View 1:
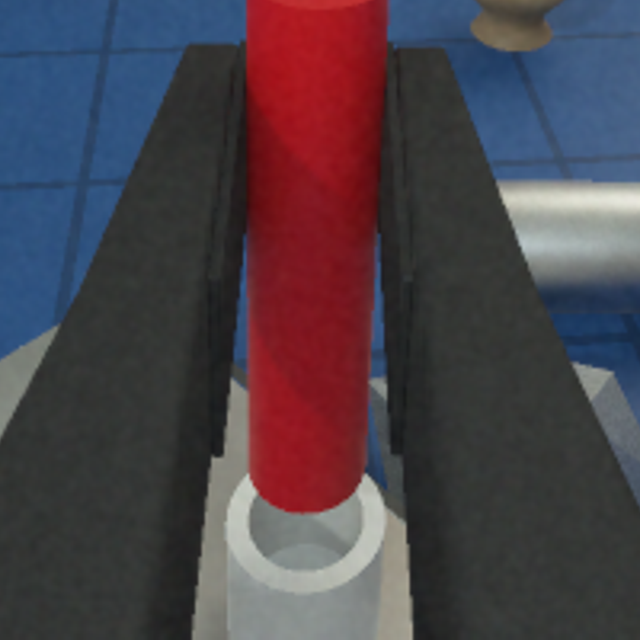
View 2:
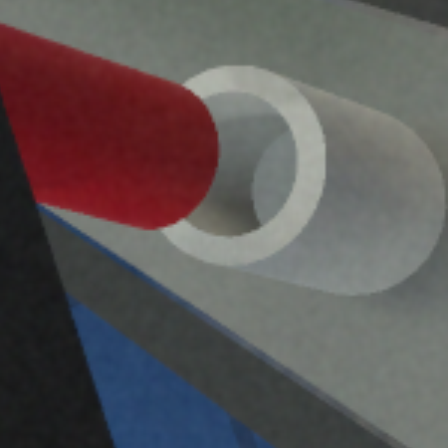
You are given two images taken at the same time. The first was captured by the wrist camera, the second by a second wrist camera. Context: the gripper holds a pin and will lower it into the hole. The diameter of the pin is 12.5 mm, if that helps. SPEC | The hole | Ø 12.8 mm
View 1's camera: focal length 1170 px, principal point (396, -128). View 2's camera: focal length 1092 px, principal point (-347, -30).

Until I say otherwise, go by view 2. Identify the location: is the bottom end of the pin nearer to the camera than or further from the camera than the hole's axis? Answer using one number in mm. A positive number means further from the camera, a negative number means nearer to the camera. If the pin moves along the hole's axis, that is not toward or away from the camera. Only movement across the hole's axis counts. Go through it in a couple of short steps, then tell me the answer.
View 2: tip at (150, 153), hole at (226, 162)
View 1: tip at (307, 461), hole at (306, 517)
Let g be the gap along the axis, d the offset away from view 2's camera, and s the offset downward in view 2
s ≈ 1.1 mm
In view 2 it looks 5.5 mm out along the axis: 0.6 g + 0.8 d - 0.01 s = 5.5
In view 1 it looks -0.1 mm across the axis (right is positive): -0.81 d - 0.59 s = -0.1
Solving: g = 10.1 mm, d = -0.7 mm
Answer: -0.7
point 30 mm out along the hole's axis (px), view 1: (311, 308)
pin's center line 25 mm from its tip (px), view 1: (311, 277)
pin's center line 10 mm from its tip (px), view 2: (64, 127)
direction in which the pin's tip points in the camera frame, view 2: [0.87, 0.27, 0.41]
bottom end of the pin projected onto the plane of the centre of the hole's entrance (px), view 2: (230, 177)
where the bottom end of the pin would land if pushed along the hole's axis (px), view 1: (305, 528)
